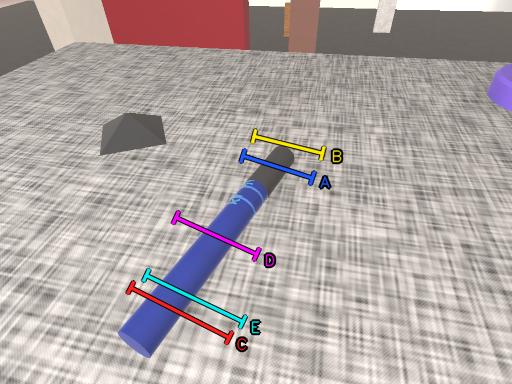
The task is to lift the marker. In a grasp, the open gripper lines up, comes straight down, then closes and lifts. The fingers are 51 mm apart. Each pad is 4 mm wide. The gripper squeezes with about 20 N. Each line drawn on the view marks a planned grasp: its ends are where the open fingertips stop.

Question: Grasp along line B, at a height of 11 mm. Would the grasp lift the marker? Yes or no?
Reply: No
